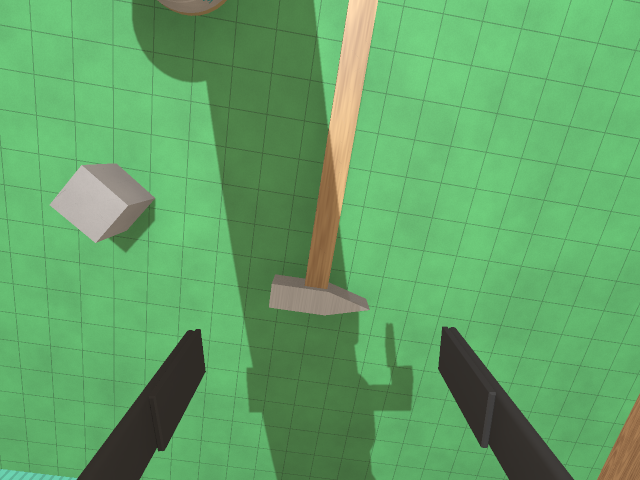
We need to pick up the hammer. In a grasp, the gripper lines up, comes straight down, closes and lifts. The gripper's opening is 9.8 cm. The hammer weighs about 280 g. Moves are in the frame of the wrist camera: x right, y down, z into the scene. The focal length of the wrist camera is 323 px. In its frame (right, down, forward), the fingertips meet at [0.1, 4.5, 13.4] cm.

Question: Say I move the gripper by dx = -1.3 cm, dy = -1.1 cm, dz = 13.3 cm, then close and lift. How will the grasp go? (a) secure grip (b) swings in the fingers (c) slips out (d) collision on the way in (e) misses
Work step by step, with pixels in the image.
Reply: Open fingertips: [245, 281] and [364, 280]
Their height above the table: 1.8 cm
Way in: clear.
The fingers overlap it by 0.3 cm from their tips.
They meet a corner or a slope.
That's too steep for friction to hold.
Answer: c

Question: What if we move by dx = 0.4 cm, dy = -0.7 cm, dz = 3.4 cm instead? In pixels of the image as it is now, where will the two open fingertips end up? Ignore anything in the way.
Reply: [235, 314] and [423, 312]

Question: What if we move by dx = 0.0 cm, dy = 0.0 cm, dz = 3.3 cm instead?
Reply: [226, 328] and [415, 326]

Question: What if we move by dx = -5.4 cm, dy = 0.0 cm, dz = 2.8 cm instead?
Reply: [116, 331] and [311, 329]

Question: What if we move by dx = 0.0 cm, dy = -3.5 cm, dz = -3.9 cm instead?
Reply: [156, 276] and [488, 272]
